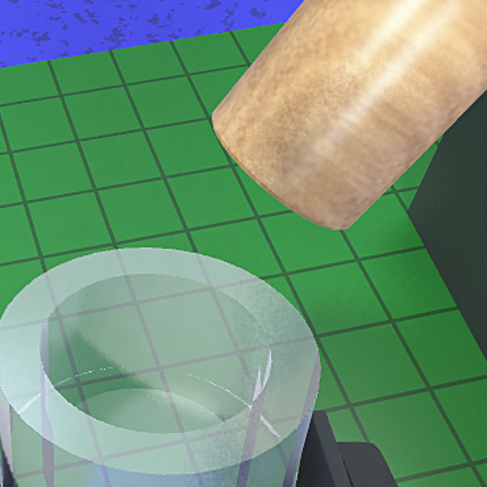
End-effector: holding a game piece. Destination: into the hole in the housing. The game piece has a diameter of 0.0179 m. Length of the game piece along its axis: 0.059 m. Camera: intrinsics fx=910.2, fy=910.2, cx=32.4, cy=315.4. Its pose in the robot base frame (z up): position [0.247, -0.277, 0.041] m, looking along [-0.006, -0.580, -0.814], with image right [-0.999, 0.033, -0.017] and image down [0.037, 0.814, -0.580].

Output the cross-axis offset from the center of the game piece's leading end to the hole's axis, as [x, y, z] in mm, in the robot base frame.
[13.6, 12.9, 2.9]
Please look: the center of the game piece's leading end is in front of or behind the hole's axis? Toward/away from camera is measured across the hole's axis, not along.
behind
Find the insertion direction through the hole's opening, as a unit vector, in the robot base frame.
[0.00, 0.22, -0.98]
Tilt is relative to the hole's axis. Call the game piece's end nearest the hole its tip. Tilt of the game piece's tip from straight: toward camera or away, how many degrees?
Toward, 13°
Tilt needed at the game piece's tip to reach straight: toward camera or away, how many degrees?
Away, 13°
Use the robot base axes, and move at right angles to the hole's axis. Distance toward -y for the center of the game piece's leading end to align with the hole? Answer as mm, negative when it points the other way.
-12.9
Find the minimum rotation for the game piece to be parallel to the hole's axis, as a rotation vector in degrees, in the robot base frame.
[-3, 33, 8]
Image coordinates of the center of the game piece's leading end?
[278, 171]
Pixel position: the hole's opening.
[154, 346]
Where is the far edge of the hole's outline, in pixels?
[168, 275]
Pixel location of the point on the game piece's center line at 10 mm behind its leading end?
[349, 92]
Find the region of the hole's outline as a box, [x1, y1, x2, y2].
[40, 274, 271, 433]
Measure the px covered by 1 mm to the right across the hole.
10.2
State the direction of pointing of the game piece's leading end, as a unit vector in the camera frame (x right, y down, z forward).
[-0.54, 0.67, 0.51]
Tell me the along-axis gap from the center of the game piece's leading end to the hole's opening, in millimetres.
11.2
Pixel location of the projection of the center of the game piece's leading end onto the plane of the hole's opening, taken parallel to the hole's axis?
[262, 258]
